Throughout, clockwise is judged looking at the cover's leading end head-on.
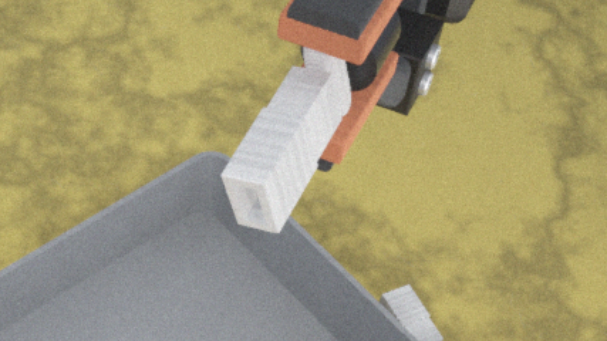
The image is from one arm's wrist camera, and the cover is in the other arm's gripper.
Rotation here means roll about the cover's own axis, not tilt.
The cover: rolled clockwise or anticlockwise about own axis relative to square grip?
Anticlockwise
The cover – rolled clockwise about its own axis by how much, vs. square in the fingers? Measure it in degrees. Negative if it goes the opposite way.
-15
